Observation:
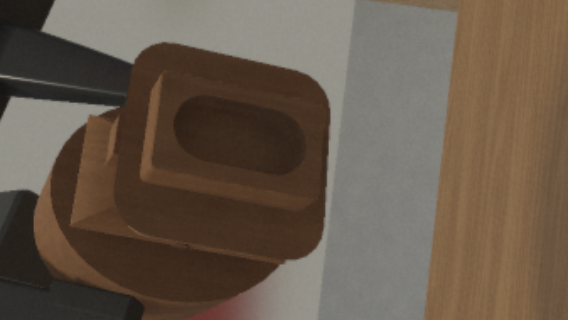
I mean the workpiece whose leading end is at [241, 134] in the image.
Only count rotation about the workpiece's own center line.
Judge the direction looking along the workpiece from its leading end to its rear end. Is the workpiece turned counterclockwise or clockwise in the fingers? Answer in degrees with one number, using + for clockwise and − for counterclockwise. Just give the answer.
-12
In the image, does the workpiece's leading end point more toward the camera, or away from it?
Toward
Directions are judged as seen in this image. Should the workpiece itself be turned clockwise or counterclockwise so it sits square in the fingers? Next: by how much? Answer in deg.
12° clockwise
